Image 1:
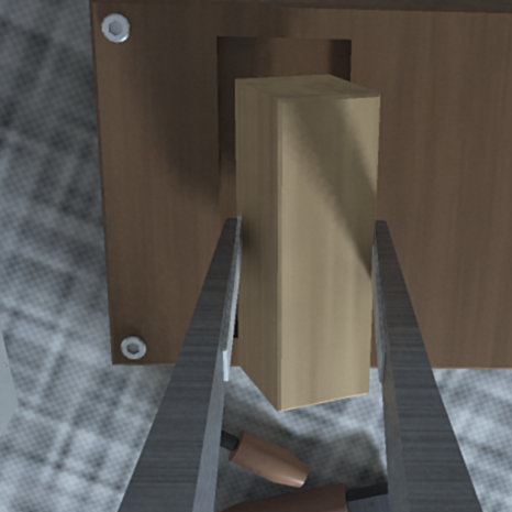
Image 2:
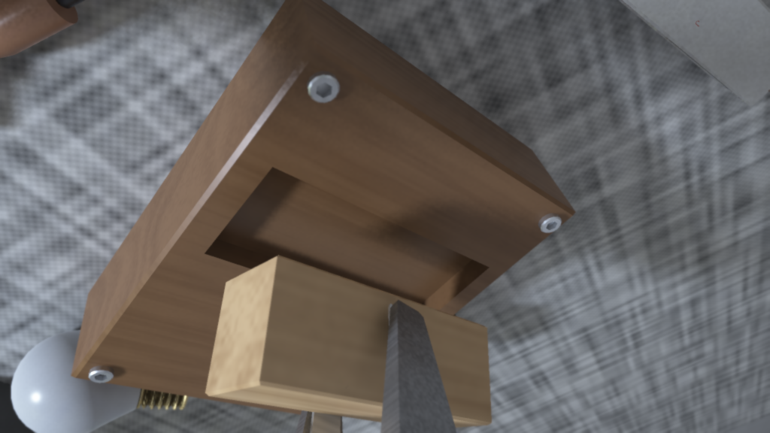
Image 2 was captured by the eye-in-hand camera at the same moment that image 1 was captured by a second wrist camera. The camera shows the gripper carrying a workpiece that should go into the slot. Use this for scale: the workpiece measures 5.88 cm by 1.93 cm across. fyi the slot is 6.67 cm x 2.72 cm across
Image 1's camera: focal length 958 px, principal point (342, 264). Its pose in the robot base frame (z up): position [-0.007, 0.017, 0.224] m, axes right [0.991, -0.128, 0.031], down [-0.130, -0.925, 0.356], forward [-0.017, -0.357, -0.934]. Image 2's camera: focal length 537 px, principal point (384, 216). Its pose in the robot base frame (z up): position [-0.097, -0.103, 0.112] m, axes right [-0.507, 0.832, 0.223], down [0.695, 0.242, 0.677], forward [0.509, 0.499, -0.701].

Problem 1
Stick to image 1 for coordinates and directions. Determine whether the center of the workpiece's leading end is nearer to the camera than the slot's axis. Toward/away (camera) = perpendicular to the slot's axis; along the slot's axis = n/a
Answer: no
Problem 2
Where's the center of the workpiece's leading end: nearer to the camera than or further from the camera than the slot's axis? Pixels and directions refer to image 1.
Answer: further
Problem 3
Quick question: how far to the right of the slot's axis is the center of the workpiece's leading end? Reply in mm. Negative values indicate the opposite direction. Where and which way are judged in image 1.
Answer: 0
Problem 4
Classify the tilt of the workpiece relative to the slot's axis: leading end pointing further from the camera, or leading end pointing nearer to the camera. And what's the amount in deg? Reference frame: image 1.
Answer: further, 3 degrees
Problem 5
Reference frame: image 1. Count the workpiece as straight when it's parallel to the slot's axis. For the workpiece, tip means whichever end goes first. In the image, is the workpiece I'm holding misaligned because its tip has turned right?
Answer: No
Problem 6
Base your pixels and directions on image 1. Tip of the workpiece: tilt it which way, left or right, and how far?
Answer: 24° to the right
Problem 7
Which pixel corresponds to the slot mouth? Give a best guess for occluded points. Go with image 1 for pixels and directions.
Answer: (283, 197)
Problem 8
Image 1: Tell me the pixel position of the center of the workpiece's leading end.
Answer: (281, 223)
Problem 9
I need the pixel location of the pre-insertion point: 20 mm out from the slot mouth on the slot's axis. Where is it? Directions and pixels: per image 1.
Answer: (280, 227)
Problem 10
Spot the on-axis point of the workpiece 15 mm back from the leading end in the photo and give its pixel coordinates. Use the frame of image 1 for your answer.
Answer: (311, 246)
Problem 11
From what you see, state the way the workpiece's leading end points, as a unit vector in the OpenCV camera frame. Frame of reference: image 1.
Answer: [-0.43, -0.32, 0.84]
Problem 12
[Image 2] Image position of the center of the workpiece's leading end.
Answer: (368, 304)
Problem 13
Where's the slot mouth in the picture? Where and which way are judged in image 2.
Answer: (361, 261)
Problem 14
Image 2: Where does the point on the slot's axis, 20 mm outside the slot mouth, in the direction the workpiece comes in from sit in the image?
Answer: (379, 329)
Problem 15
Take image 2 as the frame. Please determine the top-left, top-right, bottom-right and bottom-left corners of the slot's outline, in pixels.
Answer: (272, 166), (489, 267), (421, 325), (204, 253)
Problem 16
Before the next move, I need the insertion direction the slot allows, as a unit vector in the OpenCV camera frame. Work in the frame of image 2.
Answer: [-0.22, -0.68, 0.70]
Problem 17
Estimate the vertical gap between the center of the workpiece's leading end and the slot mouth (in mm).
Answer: 14 mm
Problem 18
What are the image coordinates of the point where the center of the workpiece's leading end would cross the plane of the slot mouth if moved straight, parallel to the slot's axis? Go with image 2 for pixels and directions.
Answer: (356, 259)
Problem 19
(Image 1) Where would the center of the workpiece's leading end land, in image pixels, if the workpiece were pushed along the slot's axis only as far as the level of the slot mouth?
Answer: (283, 203)
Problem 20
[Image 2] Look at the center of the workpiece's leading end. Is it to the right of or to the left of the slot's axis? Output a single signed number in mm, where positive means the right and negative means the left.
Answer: -1
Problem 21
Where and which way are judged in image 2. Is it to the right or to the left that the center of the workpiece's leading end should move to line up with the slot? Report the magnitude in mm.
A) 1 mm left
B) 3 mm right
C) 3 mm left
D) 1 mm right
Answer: D
